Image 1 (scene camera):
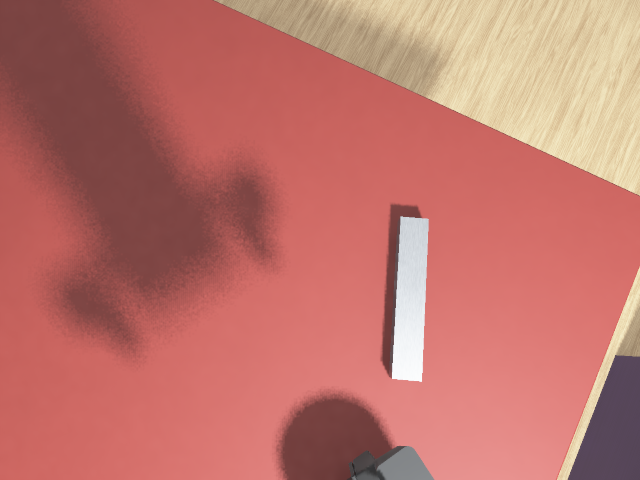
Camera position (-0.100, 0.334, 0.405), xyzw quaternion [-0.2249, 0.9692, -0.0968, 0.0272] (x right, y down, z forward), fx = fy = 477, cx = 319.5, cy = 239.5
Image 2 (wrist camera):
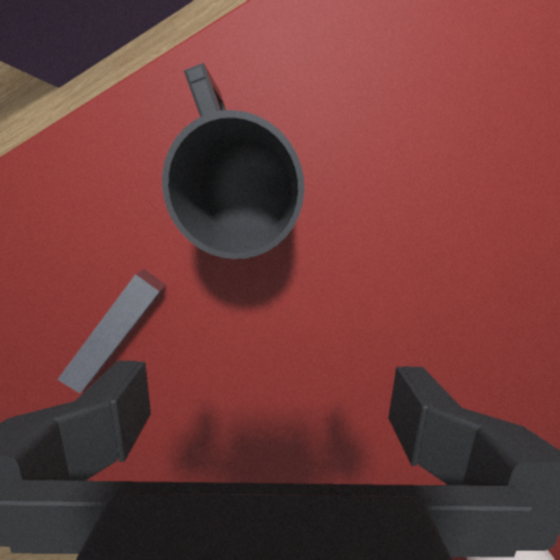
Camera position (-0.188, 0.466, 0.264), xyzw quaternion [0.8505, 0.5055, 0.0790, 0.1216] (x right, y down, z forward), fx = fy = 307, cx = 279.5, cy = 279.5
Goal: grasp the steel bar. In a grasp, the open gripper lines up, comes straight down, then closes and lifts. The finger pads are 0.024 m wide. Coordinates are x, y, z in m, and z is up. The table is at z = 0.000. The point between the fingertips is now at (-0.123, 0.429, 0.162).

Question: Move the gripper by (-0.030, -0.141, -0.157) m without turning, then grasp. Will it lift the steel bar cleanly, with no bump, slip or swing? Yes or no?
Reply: Yes
